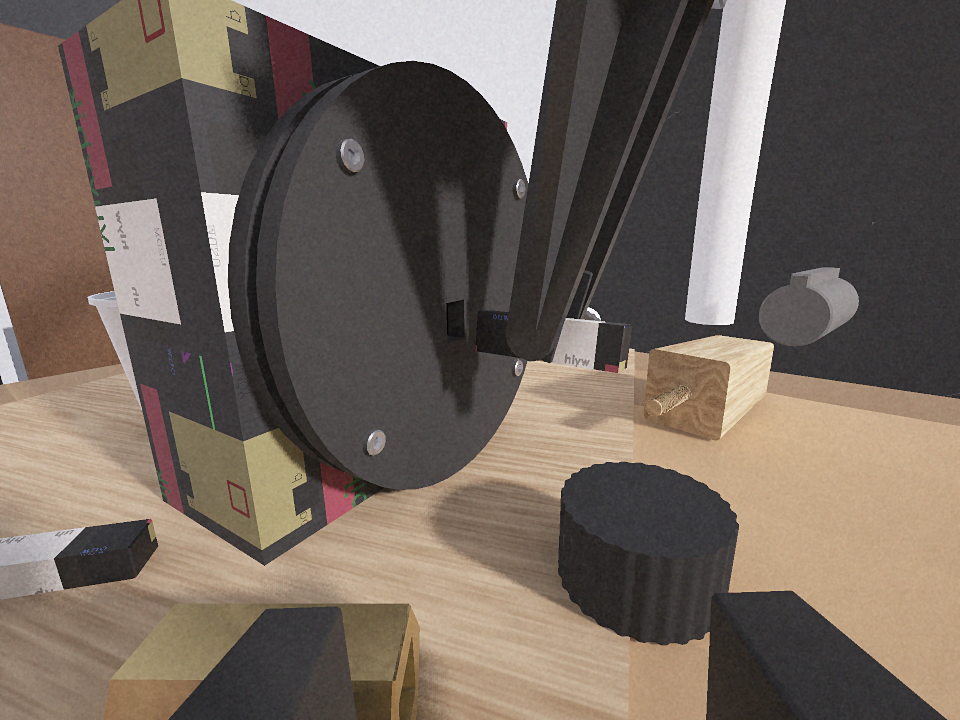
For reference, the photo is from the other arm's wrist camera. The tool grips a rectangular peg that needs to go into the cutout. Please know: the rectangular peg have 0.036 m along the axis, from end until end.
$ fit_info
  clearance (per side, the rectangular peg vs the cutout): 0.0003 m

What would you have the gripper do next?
Swing the rectangular peg's rear end 3° nearer to the camera, pivoting on its tip. Turn it 7° anticlockwise, as seen from its rear end. Shift the rectangular peg 1.6 mm toward the top of the picture and 0.7 mm further from the camera. Then slide it straight in.

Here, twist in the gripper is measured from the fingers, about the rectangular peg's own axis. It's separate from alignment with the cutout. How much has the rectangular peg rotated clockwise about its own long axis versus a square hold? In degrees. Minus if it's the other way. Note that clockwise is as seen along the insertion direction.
11

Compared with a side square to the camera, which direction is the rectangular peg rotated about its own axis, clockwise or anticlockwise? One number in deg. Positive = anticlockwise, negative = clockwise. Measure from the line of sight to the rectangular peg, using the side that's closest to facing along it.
6
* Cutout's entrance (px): (455, 321)
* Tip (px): (483, 330)
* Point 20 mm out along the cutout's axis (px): (521, 328)
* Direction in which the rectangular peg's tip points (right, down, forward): [-0.87, -0.14, 0.48]

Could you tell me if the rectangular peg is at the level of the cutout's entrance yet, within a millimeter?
No
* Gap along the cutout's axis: 9.3 mm
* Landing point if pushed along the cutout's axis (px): (453, 327)
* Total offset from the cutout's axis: 1.7 mm
